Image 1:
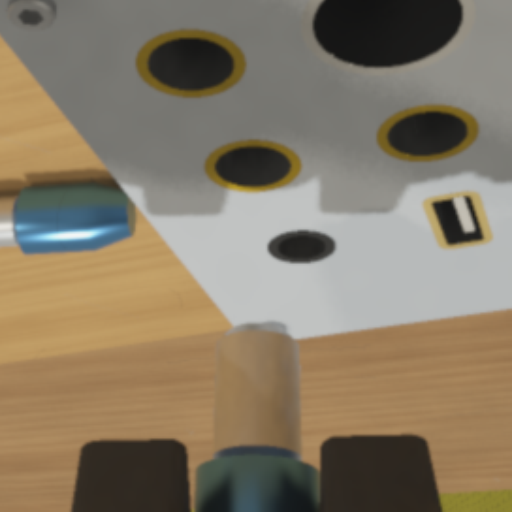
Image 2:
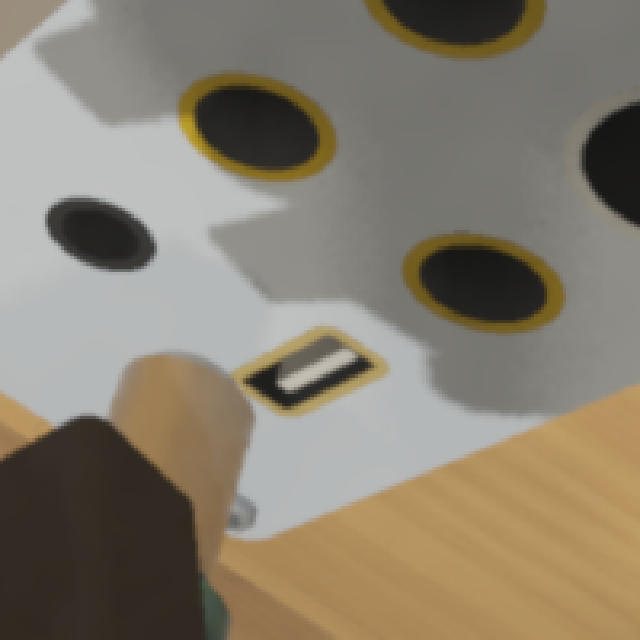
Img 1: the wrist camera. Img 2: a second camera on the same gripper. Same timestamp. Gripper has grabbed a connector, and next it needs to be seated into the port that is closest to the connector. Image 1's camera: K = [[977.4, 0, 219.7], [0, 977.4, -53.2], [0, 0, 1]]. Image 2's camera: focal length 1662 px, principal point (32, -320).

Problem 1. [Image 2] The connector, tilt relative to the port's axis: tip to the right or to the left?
Right
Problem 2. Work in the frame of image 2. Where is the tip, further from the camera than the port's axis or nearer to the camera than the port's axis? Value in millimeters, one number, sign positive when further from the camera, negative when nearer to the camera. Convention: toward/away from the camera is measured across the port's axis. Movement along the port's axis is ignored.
0.1
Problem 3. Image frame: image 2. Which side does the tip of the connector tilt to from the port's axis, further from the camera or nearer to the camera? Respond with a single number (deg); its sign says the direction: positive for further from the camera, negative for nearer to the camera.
0
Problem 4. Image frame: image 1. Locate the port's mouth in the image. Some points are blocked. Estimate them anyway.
(252, 166)
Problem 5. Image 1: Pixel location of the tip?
(257, 333)
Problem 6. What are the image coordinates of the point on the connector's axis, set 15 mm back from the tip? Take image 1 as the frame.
(257, 484)
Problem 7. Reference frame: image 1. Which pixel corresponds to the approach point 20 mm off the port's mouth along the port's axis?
(256, 323)
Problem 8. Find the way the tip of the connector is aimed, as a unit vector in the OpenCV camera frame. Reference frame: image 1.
[0.03, -0.74, 0.67]
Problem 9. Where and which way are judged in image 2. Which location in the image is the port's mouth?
(256, 128)
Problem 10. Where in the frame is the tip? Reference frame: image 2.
(192, 380)
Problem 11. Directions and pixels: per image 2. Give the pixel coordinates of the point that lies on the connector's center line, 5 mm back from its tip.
(171, 450)
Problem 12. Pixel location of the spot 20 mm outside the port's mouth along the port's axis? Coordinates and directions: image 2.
(196, 364)
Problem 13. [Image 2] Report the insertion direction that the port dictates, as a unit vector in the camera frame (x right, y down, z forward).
[0.30, -0.58, 0.76]
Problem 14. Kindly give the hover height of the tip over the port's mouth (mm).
21.2 mm
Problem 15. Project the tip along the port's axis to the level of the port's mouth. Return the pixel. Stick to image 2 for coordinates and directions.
(256, 129)
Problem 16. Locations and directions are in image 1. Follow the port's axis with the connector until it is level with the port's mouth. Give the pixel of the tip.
(253, 167)
